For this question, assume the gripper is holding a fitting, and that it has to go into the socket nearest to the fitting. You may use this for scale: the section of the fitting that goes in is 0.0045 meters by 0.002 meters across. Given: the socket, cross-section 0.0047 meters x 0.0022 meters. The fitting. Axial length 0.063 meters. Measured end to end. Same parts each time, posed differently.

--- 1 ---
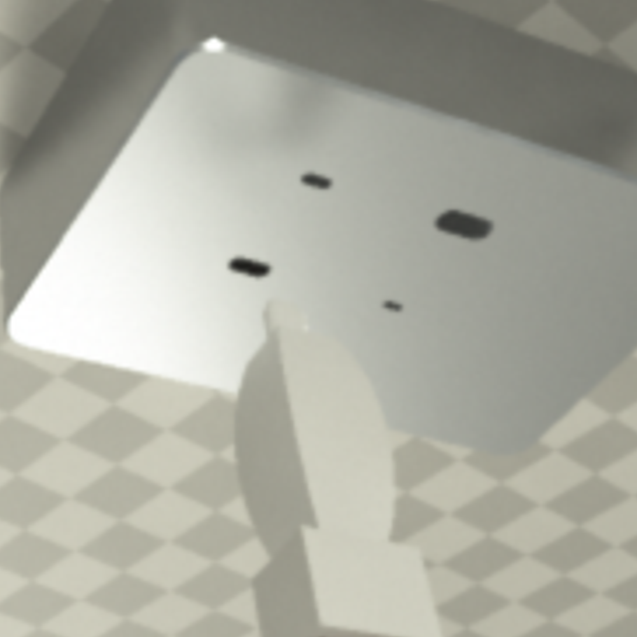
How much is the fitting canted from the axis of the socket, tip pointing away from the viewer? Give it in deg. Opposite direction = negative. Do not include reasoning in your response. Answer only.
0

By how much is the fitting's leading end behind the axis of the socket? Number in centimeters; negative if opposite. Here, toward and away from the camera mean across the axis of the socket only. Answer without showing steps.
-0.27

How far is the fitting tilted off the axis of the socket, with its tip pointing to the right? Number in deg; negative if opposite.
0

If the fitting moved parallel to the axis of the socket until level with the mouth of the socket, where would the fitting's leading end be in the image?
[268, 245]

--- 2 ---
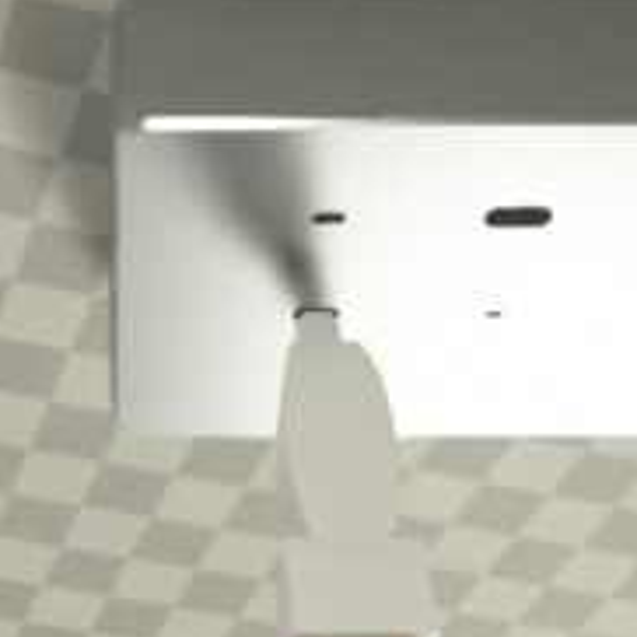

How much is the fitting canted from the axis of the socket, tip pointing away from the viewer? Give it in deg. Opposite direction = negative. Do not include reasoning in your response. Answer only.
0

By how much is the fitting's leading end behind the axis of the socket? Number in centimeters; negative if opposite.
0.00

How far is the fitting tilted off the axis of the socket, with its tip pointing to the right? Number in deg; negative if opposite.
0

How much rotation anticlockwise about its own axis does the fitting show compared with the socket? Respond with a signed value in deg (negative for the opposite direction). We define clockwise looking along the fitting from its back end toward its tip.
0

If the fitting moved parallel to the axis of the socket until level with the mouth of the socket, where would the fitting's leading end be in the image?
[316, 315]

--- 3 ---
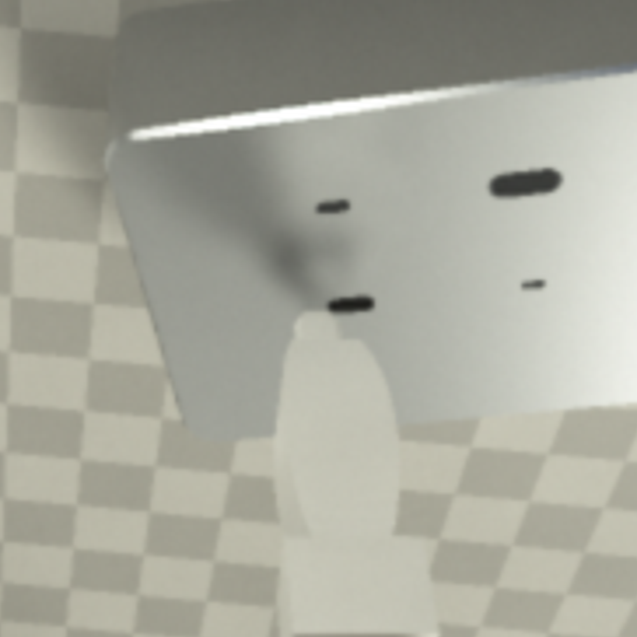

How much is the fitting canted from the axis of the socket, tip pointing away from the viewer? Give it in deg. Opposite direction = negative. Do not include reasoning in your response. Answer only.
-2

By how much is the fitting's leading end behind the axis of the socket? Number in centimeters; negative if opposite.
0.01

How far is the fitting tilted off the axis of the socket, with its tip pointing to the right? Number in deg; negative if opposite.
-4

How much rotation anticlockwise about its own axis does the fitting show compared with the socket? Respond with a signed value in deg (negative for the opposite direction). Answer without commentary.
-13

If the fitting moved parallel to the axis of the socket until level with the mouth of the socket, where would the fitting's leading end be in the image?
[316, 307]

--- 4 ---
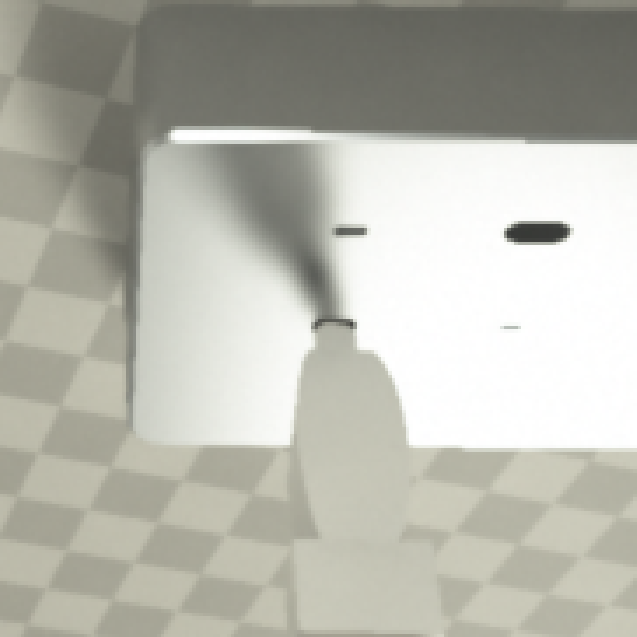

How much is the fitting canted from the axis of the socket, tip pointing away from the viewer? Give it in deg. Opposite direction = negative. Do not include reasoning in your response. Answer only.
3

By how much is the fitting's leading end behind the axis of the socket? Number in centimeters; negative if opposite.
0.00

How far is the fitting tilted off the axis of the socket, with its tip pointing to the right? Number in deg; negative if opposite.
2

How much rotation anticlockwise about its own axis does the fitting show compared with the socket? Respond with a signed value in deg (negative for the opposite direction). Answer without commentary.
1

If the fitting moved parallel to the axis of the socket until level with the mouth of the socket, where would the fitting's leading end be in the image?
[334, 326]

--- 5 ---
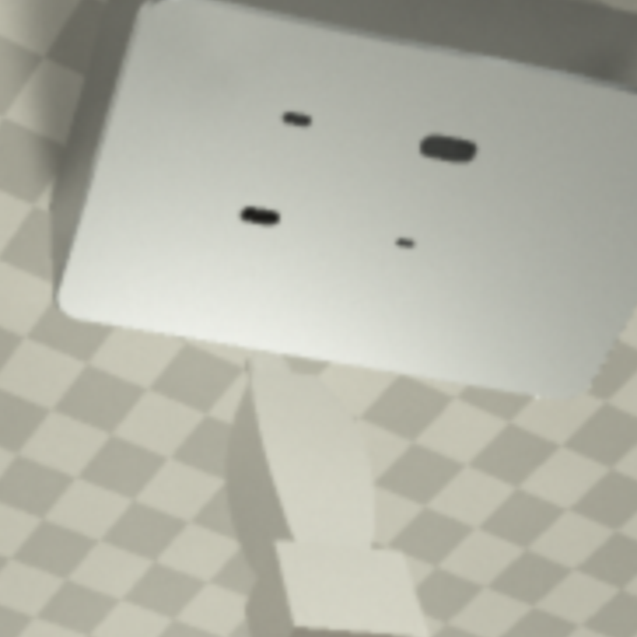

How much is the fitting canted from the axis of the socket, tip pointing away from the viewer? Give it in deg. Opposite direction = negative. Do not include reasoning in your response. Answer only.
-1

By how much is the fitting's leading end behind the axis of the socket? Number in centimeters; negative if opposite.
-0.16

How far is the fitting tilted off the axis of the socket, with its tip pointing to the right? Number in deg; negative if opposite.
-3

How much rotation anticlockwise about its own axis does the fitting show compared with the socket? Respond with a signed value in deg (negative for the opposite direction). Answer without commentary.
1

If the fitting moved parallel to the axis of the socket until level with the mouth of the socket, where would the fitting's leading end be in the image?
[237, 208]

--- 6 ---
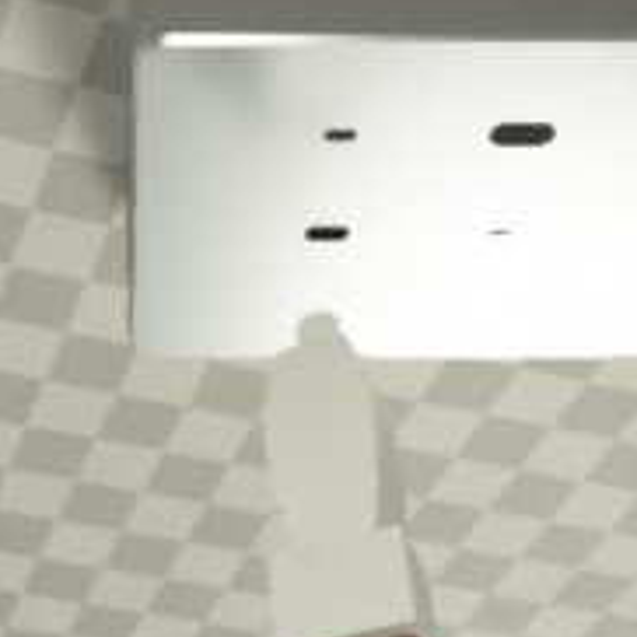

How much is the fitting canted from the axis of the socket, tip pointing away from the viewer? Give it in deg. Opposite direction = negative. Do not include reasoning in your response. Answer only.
0

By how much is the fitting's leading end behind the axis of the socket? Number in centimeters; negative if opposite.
0.10

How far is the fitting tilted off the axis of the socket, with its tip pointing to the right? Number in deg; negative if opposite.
0

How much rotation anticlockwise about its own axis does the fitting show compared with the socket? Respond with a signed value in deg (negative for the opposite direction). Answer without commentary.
23

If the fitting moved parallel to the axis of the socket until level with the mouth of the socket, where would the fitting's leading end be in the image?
[307, 243]
